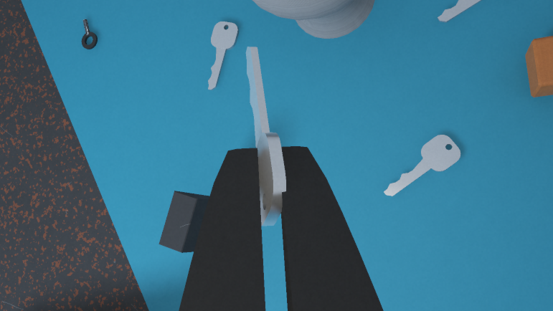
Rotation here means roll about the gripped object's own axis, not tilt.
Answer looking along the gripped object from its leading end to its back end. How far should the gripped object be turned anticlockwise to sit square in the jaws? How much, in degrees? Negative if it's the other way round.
-12
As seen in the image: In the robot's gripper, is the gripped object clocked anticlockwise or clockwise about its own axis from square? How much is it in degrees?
Clockwise, 12°
